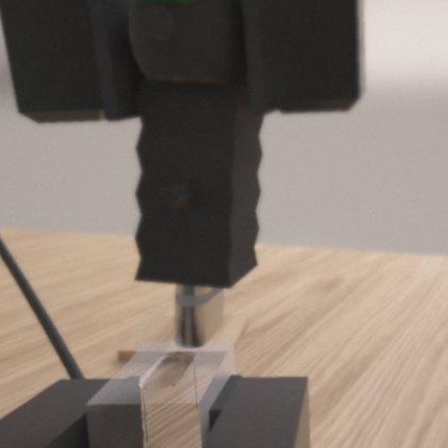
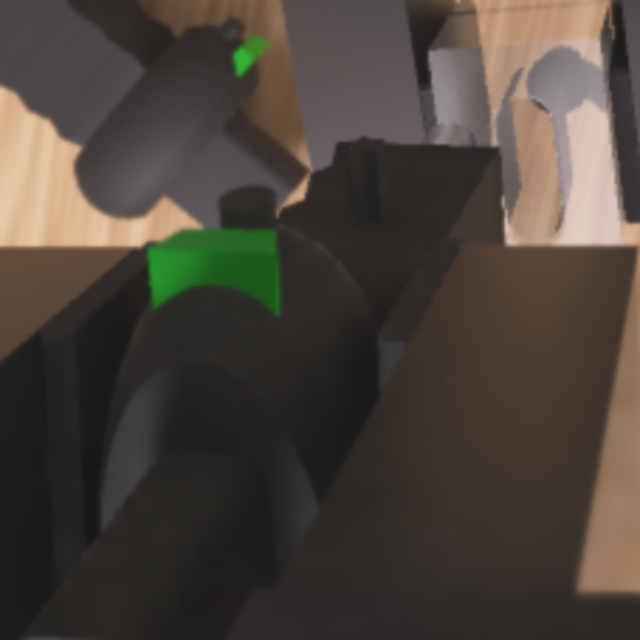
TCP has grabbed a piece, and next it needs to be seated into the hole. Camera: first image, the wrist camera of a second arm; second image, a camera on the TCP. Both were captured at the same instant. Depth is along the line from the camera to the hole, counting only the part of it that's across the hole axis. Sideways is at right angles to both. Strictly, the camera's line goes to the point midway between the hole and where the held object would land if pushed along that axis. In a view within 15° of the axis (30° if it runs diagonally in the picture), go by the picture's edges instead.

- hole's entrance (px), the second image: (528, 172)

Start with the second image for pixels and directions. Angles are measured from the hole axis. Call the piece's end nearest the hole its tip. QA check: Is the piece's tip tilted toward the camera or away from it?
The tip is tilted 3° toward the camera.

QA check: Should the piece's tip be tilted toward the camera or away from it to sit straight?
The tip should be tilted 3° away from the camera.

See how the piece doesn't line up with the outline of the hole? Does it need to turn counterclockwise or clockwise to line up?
counterclockwise

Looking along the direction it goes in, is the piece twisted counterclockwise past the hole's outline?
No.
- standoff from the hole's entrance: 6.0 mm
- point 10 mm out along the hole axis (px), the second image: (513, 218)
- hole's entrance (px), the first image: (169, 368)
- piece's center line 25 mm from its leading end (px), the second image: (366, 339)
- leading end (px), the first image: (199, 334)
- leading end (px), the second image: (455, 191)
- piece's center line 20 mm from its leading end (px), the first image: (203, 206)

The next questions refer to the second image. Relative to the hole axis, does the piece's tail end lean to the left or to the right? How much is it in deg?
4° left

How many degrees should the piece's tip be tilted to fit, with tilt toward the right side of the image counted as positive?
-4°
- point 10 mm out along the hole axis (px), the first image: (164, 308)

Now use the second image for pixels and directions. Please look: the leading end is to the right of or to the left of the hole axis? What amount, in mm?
5.6 mm left

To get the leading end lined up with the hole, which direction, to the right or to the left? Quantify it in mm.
5.6 mm right
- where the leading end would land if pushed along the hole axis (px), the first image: (202, 371)
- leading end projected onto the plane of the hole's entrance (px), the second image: (467, 164)
